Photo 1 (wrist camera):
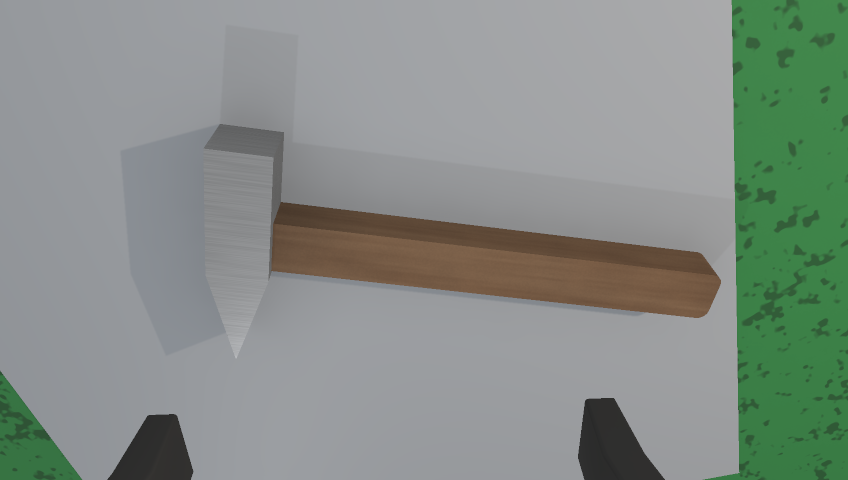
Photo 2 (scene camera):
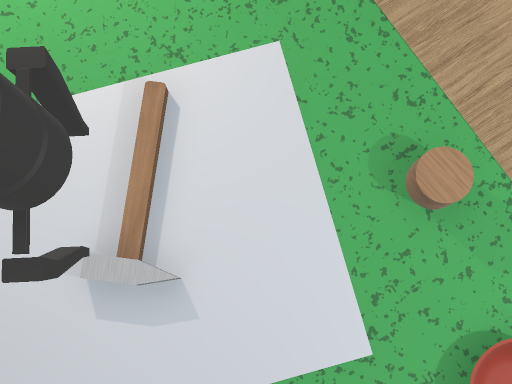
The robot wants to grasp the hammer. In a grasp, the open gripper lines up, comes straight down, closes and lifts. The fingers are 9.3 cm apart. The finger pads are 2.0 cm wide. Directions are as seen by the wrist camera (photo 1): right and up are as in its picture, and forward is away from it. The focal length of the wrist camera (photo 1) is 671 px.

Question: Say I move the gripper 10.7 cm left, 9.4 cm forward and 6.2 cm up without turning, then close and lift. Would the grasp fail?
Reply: Yes.

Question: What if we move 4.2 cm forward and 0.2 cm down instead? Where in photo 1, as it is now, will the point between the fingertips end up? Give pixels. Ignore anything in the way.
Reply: (392, 404)
